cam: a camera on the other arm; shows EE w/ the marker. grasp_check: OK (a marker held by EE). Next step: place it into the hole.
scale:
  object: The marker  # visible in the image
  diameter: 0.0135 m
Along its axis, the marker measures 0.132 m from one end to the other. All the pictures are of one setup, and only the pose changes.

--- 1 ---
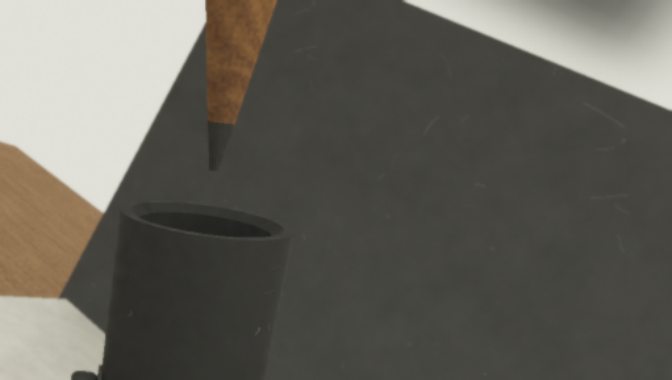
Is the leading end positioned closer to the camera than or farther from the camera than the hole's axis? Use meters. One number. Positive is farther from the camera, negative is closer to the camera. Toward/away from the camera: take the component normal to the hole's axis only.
0.0000
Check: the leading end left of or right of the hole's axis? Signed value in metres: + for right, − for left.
0.0000
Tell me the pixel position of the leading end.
(213, 170)

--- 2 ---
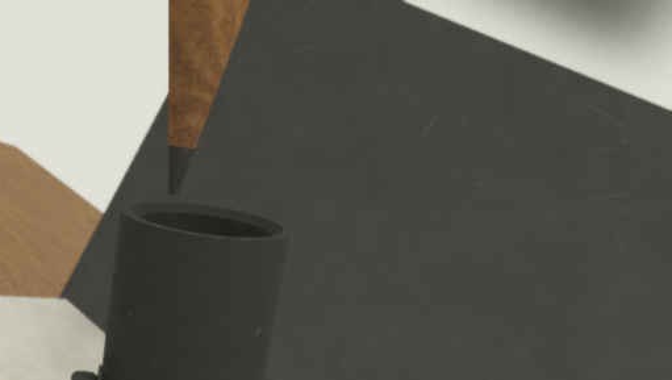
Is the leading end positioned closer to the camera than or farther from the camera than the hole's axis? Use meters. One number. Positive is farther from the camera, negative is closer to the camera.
-0.0036
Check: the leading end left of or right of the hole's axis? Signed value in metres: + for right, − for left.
-0.0055
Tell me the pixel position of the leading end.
(173, 194)

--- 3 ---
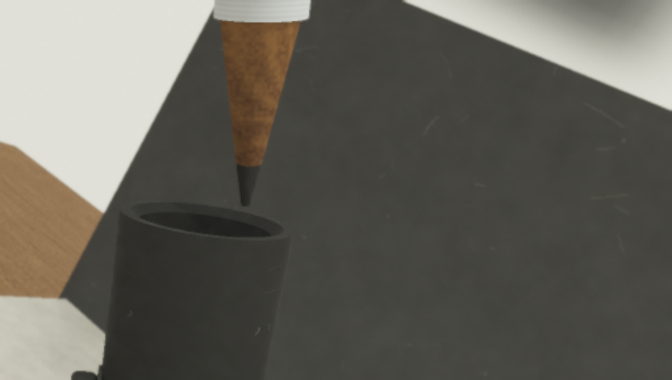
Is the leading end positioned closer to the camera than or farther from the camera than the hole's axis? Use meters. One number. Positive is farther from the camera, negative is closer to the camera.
0.0078
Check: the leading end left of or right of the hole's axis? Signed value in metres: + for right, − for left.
0.0058
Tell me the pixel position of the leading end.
(245, 205)

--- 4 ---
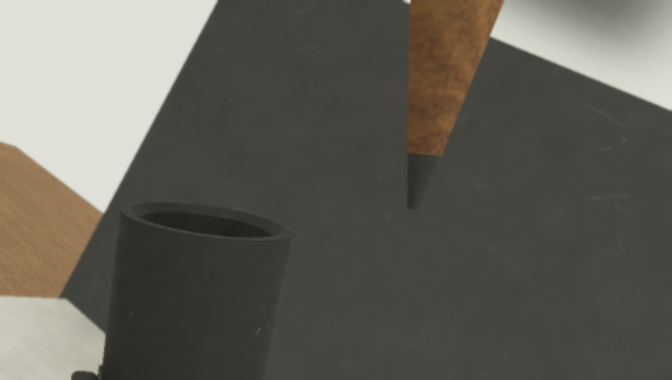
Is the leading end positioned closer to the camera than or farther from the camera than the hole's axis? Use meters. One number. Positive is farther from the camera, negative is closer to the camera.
-0.0085
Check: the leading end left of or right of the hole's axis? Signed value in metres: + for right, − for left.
0.0279
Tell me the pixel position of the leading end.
(412, 209)

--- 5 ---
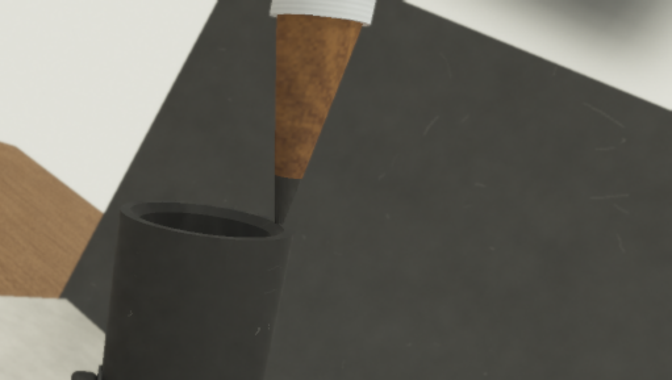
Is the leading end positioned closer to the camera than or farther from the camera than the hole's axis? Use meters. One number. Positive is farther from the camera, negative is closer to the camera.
-0.0010
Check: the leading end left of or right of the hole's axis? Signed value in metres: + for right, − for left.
0.0110
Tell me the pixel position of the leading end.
(279, 223)
